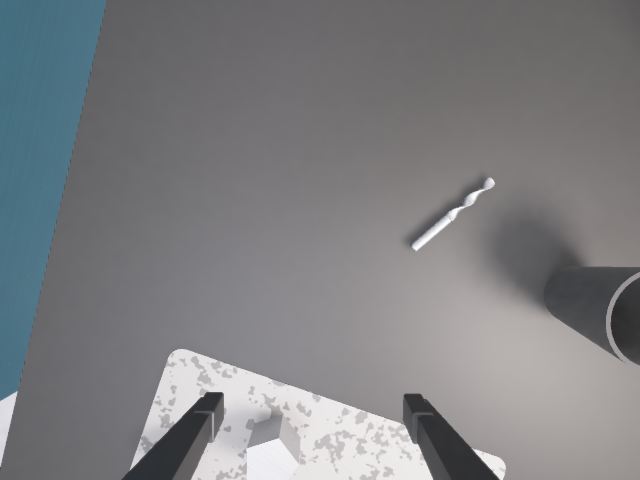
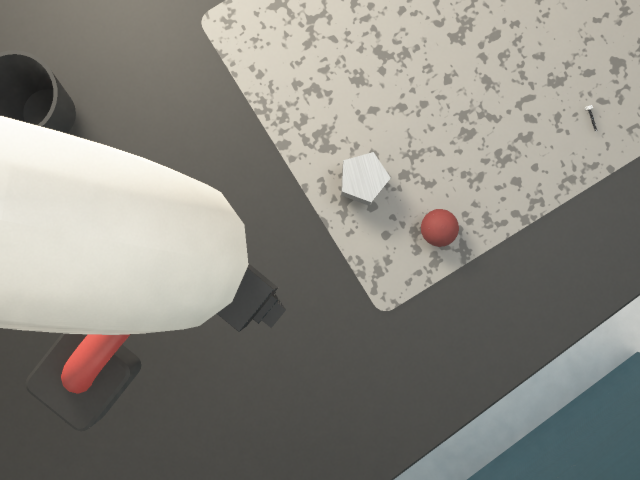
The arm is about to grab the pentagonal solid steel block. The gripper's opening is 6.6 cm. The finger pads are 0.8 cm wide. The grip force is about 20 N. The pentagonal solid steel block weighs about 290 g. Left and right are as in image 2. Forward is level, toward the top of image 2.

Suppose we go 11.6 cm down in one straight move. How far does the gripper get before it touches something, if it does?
All the way
